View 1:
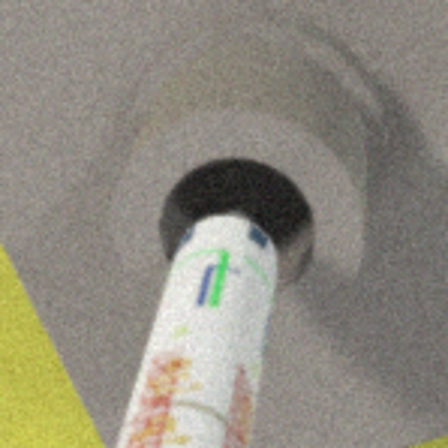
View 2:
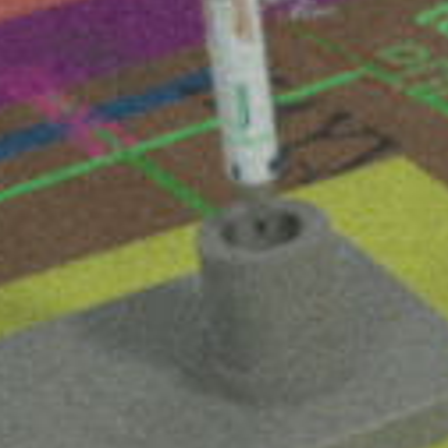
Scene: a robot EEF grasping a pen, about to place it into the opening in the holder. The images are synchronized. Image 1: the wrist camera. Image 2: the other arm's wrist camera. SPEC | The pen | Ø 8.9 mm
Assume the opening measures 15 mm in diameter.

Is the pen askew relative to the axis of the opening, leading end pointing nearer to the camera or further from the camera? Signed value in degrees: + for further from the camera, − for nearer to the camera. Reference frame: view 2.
0

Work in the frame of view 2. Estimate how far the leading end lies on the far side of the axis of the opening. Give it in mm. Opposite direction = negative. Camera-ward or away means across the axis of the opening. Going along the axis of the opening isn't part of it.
-2

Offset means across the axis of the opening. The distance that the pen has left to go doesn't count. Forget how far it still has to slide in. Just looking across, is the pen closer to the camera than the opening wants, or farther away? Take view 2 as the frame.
closer

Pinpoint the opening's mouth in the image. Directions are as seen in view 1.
(237, 232)

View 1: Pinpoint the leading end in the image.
(238, 211)

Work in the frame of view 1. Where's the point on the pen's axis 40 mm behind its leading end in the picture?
(192, 412)

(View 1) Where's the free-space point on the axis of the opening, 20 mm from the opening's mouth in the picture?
(217, 320)

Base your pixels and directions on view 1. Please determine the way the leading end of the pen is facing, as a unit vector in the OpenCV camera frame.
[0.01, -0.47, 0.88]

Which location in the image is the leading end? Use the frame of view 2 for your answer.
(262, 234)

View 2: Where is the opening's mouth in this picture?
(262, 229)

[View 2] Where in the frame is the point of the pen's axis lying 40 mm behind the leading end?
(232, 26)

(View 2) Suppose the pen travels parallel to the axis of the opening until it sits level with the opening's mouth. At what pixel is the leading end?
(262, 235)

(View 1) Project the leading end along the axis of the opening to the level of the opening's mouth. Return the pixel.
(239, 210)
